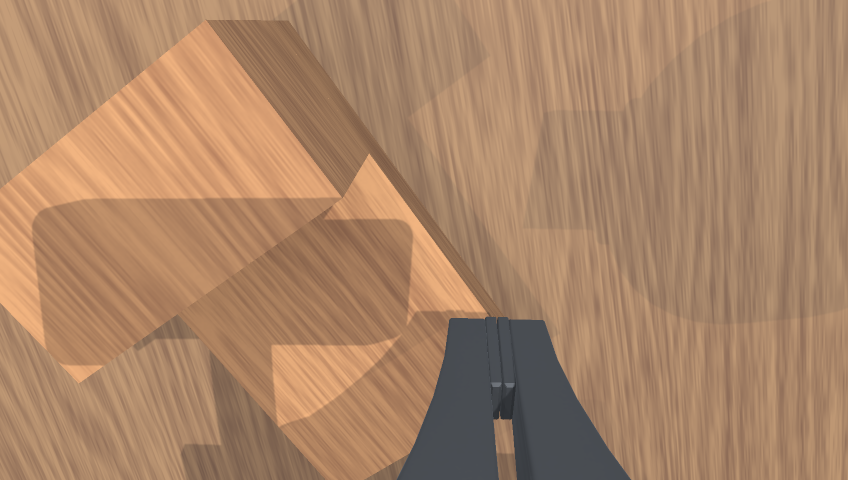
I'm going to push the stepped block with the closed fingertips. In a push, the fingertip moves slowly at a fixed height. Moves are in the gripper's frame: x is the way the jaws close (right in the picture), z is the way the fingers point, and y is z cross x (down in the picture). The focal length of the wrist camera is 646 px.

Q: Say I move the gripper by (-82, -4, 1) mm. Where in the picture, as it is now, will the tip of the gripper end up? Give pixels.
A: (52, 303)

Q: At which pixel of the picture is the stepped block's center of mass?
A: (262, 242)

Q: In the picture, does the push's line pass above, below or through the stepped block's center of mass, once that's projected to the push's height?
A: Below it

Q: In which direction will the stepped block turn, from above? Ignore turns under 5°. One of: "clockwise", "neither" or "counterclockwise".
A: clockwise
